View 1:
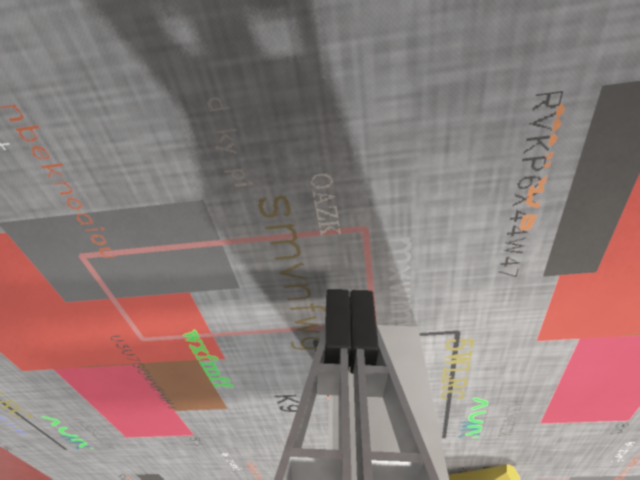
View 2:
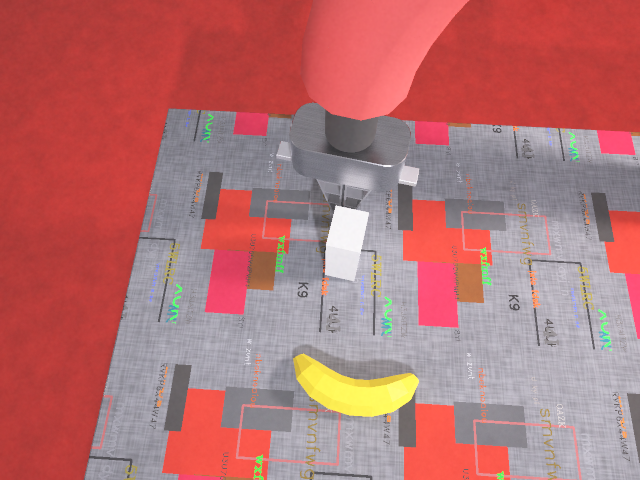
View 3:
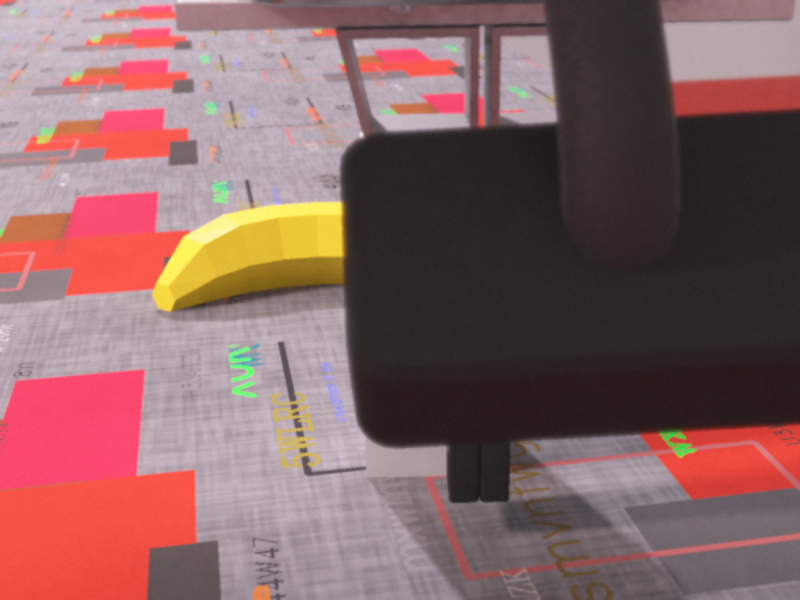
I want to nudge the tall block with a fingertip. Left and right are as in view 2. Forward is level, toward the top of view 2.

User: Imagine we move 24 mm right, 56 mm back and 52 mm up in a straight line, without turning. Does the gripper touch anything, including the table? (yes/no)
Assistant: yes
